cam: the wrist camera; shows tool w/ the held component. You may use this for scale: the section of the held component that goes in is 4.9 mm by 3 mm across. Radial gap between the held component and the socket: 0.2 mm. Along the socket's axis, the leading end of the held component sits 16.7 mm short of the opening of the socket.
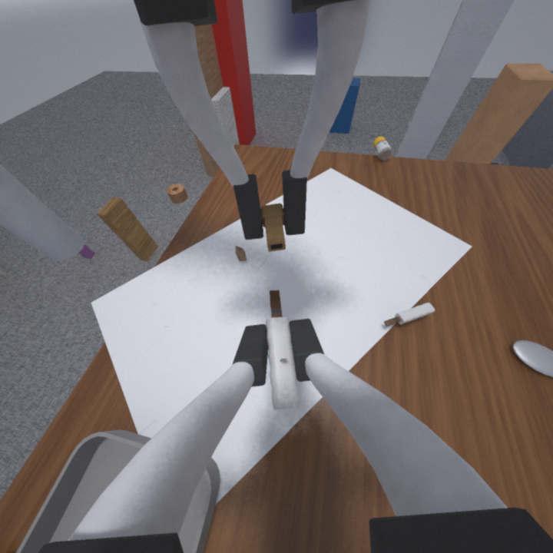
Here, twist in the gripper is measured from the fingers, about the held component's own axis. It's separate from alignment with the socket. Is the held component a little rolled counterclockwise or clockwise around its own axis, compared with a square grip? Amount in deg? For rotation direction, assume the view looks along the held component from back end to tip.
Unclear from this view: somewhere between 16 degrees clockwise and 21 degrees counterclockwise. A closer look or another angle would help.
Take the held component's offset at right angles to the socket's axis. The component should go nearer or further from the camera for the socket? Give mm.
Nearer, 14 mm.
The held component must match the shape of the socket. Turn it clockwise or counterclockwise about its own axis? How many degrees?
Hard to tell from this view: probably between 3 degrees clockwise and 34 degrees counterclockwise. A closer look or another angle would help.
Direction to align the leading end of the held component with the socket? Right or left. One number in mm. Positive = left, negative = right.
-4
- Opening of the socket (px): [276, 246]
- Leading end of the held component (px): [274, 291]
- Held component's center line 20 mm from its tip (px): [278, 331]
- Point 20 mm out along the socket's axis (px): [281, 283]
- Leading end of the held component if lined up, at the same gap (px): [280, 276]
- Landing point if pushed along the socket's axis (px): [271, 263]
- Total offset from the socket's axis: 14 mm
